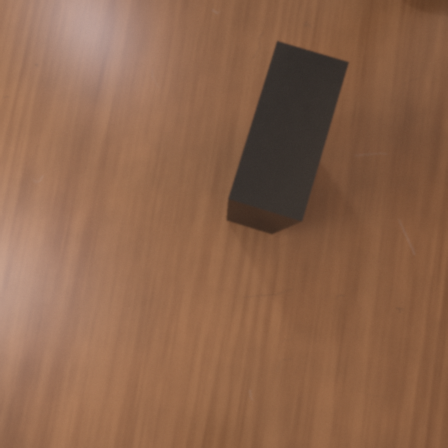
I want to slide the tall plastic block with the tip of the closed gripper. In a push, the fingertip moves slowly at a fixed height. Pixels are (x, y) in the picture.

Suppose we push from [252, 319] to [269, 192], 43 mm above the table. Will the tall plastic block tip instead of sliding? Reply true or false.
false
